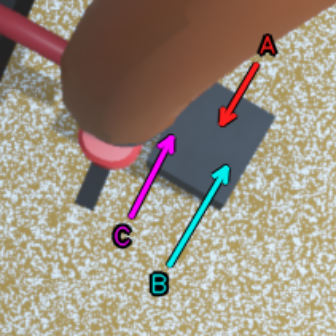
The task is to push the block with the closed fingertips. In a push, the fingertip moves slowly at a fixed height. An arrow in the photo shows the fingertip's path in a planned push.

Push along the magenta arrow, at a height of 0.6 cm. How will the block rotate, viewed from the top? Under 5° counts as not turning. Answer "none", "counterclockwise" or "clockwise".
clockwise
